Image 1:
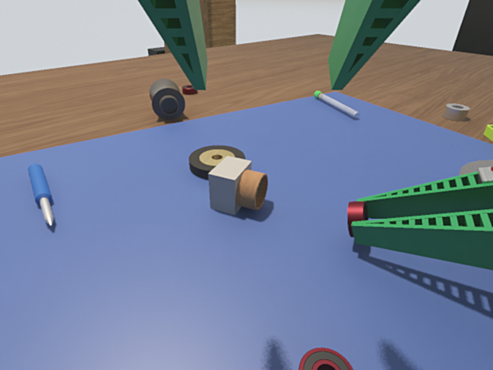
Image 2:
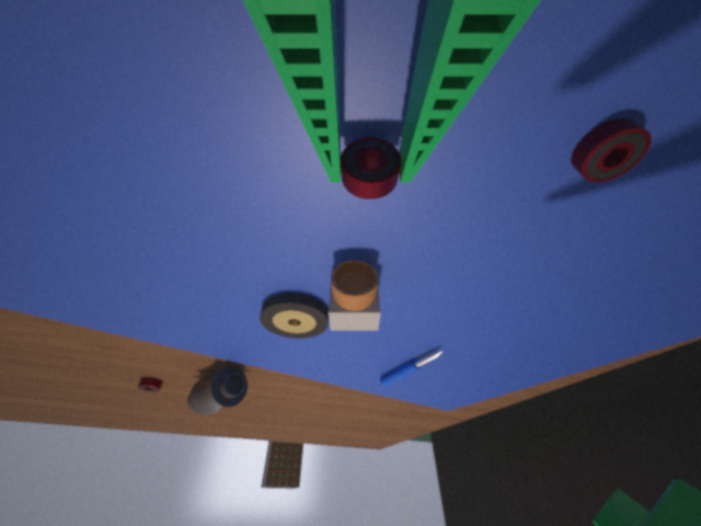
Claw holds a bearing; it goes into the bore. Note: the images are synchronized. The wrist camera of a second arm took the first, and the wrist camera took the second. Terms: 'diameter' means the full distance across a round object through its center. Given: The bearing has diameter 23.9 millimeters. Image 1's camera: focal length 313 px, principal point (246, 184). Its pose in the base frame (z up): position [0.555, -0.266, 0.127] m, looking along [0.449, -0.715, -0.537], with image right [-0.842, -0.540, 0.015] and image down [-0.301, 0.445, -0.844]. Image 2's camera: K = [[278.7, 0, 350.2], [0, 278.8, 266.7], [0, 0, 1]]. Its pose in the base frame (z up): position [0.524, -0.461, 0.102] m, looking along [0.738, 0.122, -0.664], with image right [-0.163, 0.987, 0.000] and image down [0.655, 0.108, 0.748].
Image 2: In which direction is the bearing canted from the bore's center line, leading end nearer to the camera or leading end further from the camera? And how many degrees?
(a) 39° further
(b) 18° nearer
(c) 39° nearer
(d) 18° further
d
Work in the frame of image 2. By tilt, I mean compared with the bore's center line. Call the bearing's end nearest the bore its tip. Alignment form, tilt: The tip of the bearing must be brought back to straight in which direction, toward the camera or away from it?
The tip must be brought back 18° toward the camera.
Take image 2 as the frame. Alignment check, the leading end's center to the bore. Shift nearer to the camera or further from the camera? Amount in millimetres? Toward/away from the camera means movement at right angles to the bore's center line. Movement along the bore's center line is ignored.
Nearer, 0.3 mm
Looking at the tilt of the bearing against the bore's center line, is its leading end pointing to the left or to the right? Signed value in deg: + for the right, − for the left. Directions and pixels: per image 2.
-1
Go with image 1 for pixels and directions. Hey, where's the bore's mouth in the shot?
(261, 192)
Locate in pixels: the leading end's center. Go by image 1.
(350, 219)
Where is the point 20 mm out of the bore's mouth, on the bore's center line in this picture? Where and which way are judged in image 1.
(287, 198)
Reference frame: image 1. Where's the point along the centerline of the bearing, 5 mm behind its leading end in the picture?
(358, 219)
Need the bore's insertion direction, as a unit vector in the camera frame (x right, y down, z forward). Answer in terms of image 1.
[-0.92, -0.22, 0.33]
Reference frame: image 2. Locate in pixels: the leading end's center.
(369, 176)
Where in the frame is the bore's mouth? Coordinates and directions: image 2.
(354, 276)
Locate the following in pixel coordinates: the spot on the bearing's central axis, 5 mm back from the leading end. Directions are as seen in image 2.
(370, 167)
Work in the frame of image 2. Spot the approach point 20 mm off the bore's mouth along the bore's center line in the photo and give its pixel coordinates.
(355, 253)
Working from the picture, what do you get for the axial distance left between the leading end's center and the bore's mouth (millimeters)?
65.9 mm
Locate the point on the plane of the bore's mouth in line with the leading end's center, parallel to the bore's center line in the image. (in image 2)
(363, 276)
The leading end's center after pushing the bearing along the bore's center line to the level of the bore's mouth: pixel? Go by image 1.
(259, 196)
